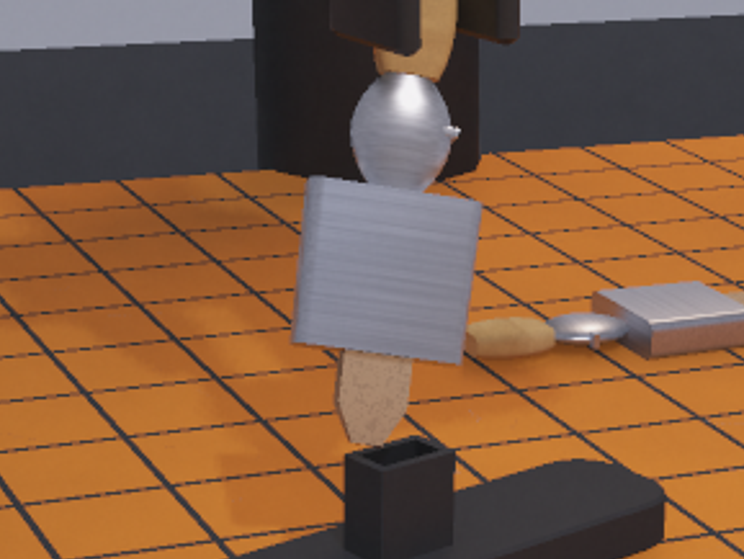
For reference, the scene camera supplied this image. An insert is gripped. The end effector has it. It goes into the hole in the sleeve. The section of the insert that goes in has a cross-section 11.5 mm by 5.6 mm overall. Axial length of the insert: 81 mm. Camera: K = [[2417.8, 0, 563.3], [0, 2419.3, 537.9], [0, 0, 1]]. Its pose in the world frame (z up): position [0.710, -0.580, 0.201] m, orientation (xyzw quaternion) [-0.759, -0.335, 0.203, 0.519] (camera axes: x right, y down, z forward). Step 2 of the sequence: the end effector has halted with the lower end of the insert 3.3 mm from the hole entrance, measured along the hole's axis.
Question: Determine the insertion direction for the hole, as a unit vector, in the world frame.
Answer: [0.00, 0.00, -1.00]
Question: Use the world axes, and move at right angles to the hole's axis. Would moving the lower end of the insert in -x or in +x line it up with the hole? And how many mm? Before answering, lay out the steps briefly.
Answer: Move right ≈ 5.8 mm, along [0.65, 0.76, 0.00]
Move away from the camera ≈ 5.4 mm, along [-0.76, 0.65, 0.00]
x: 5.8 × 0.65 + 5.4 × -0.76 = -0.3 mm
=> -x, 0.3 mm
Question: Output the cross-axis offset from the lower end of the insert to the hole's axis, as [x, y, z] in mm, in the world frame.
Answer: [-0.4, 7.9, 0.0]
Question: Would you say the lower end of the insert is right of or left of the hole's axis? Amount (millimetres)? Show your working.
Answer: Tip at [365, 444], hole at [400, 452]
Gap along the axis ≈ 3.3 mm
Pushed straight in, it lands at [365, 463]
Its miss has a component of 34.7 px left
Scale that way ≈ 6.01 px/mm
Offset = 34.7 / 6.01 = 5.8 mm
=> left, 5.8 mm
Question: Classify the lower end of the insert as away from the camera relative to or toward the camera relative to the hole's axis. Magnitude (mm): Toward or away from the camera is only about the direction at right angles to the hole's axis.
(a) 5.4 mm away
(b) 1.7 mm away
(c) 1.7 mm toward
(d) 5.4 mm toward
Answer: d
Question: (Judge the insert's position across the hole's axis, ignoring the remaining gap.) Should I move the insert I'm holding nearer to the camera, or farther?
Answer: I should move it farther.
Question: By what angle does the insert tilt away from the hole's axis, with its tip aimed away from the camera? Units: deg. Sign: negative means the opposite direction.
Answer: -23
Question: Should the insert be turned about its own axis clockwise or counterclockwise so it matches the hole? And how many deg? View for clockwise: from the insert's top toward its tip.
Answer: counterclockwise, 30°
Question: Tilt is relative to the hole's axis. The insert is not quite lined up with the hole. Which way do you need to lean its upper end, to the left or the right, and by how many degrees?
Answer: To the left, 6°
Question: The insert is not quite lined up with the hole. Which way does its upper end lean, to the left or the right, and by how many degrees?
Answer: To the right, 6°
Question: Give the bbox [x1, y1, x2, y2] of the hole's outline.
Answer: [358, 439, 441, 466]
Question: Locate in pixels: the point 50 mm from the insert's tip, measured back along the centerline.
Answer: [400, 144]
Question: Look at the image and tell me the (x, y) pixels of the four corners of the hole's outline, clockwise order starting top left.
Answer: [358, 455], [415, 439], [441, 450], [384, 466]
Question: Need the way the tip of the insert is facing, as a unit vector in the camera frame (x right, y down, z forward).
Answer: [-0.11, 0.99, -0.02]
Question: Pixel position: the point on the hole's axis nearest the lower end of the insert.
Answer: [400, 434]
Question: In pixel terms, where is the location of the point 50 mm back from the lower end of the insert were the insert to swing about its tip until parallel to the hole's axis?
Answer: [368, 146]
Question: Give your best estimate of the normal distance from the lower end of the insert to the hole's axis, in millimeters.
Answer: 7.9 mm
